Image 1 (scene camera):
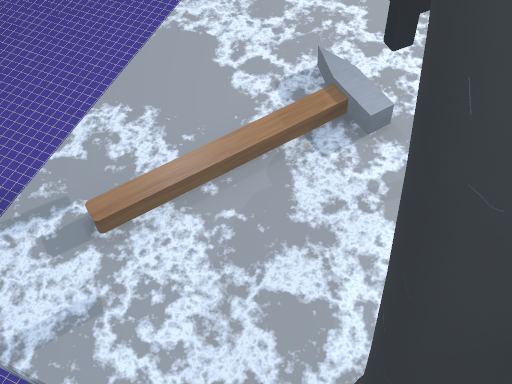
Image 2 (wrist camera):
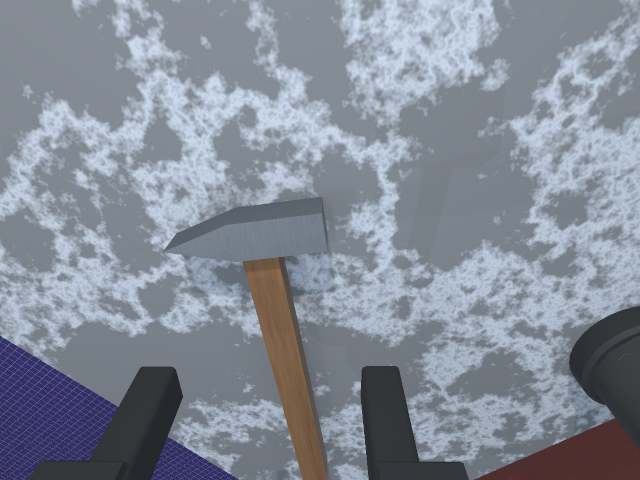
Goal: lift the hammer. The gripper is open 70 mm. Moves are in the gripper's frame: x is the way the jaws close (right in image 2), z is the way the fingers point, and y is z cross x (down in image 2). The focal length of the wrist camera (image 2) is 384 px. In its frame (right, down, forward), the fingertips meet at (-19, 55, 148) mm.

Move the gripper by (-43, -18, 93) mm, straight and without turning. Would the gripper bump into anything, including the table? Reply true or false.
false

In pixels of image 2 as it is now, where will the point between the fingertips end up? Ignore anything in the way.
(213, 232)

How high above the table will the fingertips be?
31 mm

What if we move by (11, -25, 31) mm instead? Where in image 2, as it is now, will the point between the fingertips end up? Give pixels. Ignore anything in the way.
(301, 282)

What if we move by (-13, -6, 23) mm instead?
(245, 330)
